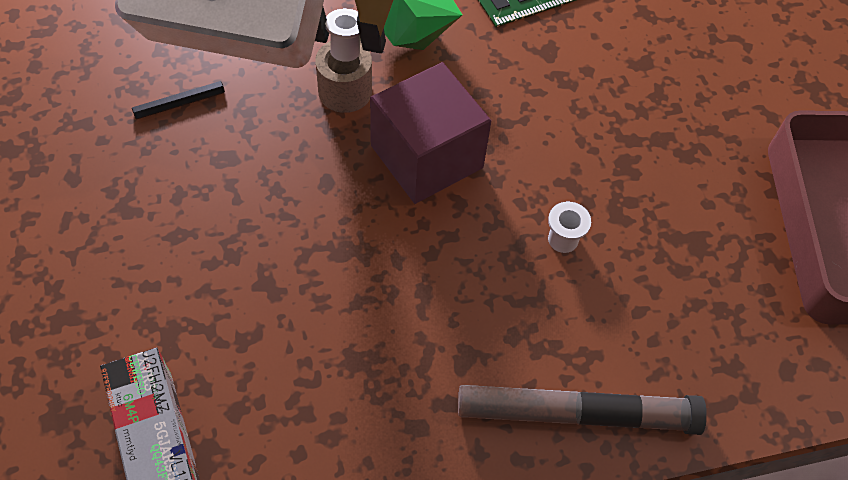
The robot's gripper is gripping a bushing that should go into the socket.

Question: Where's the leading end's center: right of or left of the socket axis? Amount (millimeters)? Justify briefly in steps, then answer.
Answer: Leading end at (345, 51), socket at (343, 60)
Gap along the axis ≈ 4.9 mm
Pushed straight in, it lands at (345, 58)
Its miss has a component of 2.1 px right
Scale that way ≈ 2.0 px/mm
Offset = 2.1 / 2.0 = 1.0 mm
Answer: 1.0 mm right
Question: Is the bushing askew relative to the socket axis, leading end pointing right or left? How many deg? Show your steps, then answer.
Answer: Leading end at (345, 51)
10 mm back along its center line: (345, 35)
If it were straight, that would be at (344, 37)
The difference has a component of 0.9 px right
At about 2.05 px/mm, that's 0.9 / 2.05 = 0.4 mm
Its rear end leans asin(0.4 / 10) = 2° that way, so its leading end points left
Answer: 2° left
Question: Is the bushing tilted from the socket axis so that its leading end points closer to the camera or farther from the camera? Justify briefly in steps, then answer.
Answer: If it were straight, the bushing would be seen about 41° from end-on
It's seen about 49° from end-on
Its rear end leans 49 - 41 = 8° farther from the camera, so its leading end points closer to the camera
Answer: closer
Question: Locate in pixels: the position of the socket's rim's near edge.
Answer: (344, 72)
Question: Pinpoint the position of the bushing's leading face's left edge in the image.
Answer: (330, 51)
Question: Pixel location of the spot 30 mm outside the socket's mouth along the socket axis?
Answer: (341, 18)
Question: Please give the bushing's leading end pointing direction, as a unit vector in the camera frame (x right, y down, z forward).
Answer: [-0.07, 0.61, 0.79]
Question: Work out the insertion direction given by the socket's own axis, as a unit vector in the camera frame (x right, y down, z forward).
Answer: [-0.04, 0.50, 0.87]
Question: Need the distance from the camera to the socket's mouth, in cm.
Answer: 48.4 cm
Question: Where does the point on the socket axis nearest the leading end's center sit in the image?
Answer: (343, 53)
